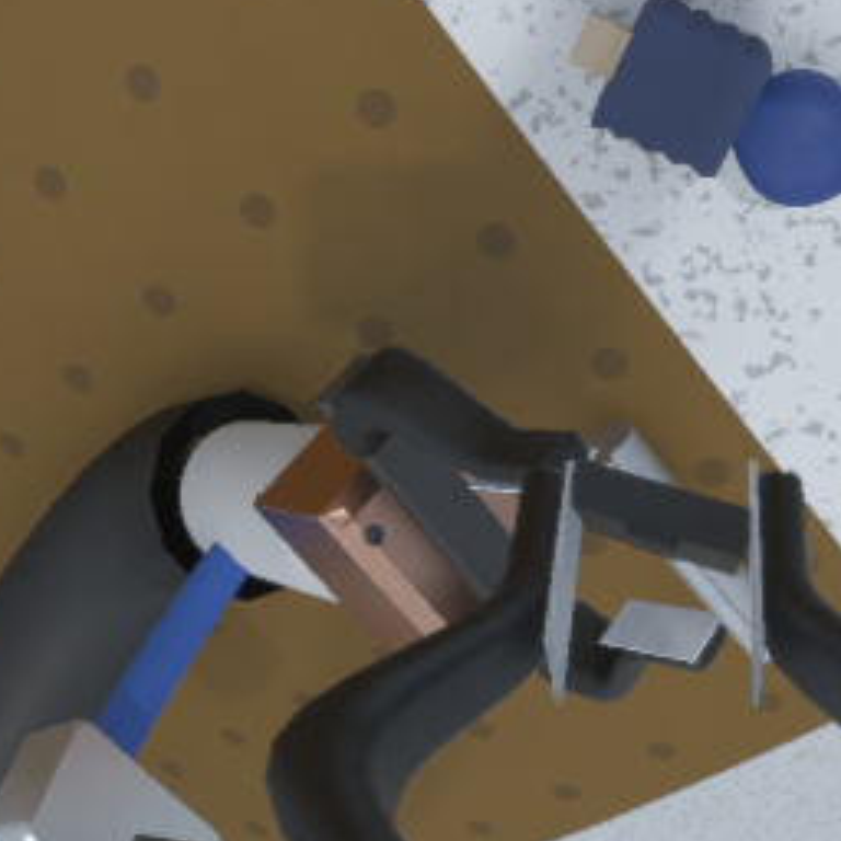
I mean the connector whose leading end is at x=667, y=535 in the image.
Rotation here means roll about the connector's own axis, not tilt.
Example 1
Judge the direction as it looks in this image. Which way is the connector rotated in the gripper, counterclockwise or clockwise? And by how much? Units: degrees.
17 deg clockwise
